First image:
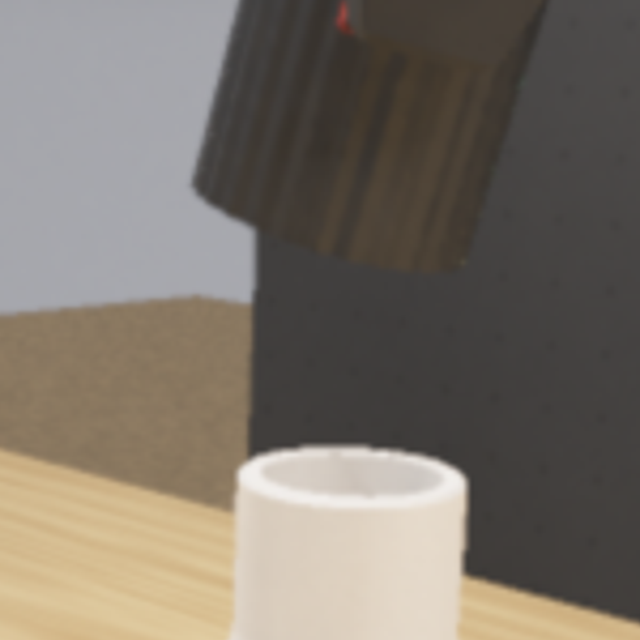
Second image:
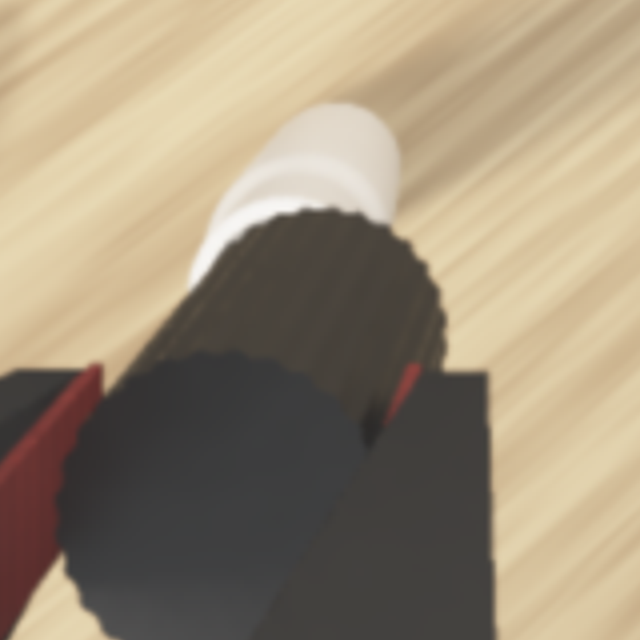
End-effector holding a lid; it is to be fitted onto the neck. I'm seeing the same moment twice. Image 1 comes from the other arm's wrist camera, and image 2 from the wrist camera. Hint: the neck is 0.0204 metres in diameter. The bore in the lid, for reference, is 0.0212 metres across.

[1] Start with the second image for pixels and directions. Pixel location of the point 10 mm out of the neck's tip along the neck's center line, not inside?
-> [265, 316]
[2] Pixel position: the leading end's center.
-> [320, 333]
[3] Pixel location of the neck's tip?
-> [278, 289]
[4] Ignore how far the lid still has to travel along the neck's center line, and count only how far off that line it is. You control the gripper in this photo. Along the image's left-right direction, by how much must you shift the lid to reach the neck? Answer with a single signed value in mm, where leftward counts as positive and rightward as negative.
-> +6 mm
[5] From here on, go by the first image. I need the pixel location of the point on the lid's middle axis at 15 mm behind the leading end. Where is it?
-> [375, 60]
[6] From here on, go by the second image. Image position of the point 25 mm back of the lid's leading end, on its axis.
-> [226, 505]
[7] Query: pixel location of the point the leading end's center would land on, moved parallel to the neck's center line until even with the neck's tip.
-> [339, 273]
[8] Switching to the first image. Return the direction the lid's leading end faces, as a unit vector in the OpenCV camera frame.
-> [-0.28, 0.91, 0.30]
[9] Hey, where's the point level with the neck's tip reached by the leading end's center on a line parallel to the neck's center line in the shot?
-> [319, 456]
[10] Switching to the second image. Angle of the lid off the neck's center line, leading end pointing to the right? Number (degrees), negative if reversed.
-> 6
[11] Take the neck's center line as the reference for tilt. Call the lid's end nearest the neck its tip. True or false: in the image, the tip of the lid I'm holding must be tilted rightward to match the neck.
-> False
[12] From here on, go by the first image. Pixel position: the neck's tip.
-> [352, 474]
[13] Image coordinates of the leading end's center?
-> [329, 221]
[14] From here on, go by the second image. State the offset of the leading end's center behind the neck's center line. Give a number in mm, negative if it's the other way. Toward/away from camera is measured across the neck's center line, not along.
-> -4
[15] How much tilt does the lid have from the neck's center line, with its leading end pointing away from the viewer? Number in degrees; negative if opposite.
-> -14
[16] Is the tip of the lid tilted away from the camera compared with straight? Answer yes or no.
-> no
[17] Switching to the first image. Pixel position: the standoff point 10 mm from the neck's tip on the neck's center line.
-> [357, 364]
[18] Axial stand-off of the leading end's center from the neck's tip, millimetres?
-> 22 mm
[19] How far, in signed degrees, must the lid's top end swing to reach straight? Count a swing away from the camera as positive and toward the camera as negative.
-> +8°
